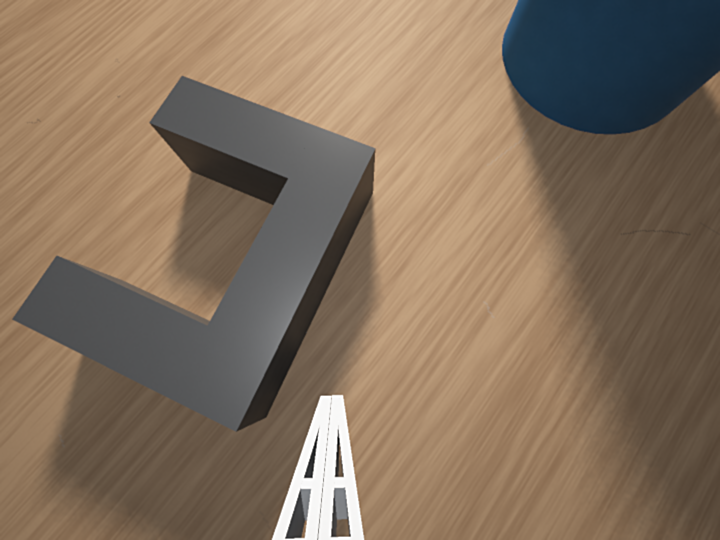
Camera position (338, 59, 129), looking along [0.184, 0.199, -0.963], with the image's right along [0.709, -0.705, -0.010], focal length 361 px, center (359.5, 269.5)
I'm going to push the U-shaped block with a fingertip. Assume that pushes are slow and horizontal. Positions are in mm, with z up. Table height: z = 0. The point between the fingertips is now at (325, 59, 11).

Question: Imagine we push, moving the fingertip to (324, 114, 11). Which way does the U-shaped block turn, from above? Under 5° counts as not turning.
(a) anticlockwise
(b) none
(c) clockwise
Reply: c

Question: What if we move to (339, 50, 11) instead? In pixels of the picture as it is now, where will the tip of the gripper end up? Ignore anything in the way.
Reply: (386, 391)
